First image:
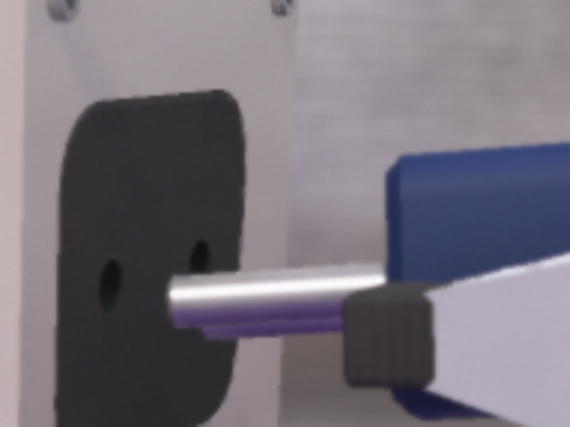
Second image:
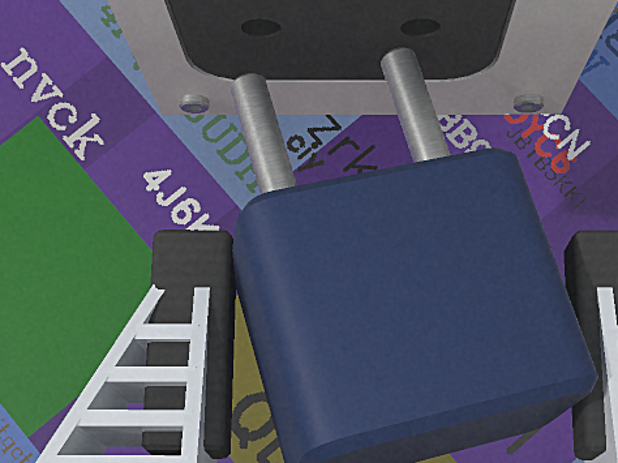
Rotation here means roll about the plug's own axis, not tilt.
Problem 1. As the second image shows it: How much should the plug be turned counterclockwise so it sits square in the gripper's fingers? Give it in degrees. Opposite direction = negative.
+10
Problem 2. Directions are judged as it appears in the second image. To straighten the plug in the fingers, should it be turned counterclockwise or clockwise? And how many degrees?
10° counterclockwise
